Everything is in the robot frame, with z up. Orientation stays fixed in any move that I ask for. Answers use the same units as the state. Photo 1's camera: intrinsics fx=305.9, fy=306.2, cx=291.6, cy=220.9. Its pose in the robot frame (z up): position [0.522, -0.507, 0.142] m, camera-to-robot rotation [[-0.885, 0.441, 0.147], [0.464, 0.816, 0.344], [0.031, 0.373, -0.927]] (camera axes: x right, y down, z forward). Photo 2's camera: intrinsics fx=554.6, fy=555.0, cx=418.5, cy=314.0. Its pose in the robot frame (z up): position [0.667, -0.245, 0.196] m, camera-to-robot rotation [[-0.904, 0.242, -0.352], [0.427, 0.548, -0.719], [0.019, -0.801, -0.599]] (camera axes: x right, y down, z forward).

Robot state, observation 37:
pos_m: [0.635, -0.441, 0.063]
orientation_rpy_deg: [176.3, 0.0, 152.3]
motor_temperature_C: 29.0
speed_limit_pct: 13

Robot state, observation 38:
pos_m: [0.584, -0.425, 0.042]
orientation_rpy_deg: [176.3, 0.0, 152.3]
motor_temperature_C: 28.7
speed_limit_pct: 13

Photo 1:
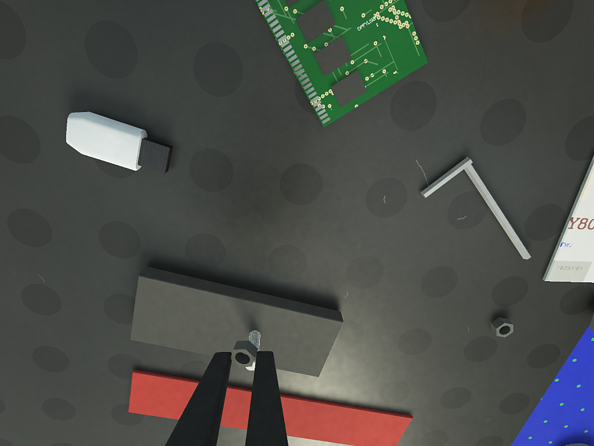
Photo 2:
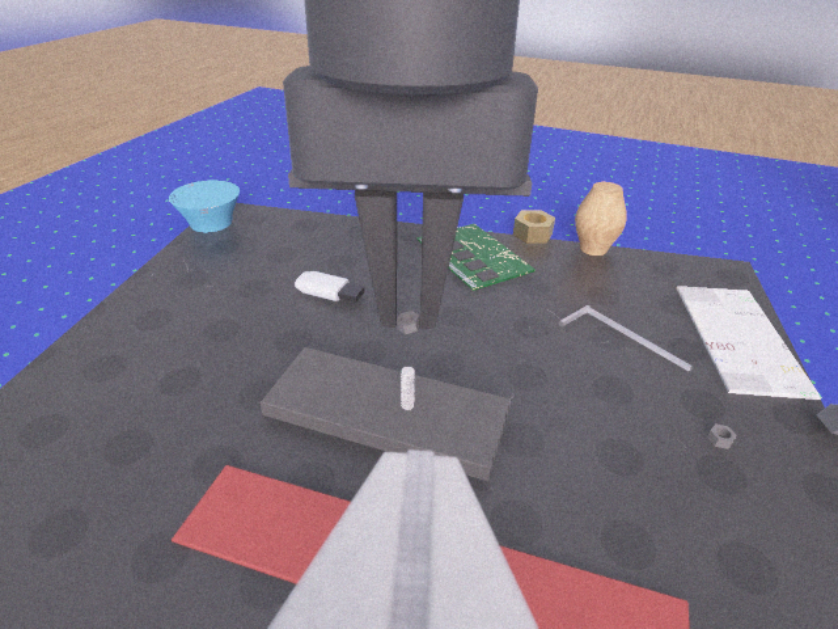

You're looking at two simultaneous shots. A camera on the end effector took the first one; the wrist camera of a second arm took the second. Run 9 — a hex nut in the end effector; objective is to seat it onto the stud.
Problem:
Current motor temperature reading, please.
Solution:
28.7 C
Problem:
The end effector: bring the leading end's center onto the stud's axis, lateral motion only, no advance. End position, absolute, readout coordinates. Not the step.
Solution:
[0.593, -0.407, 0.042]
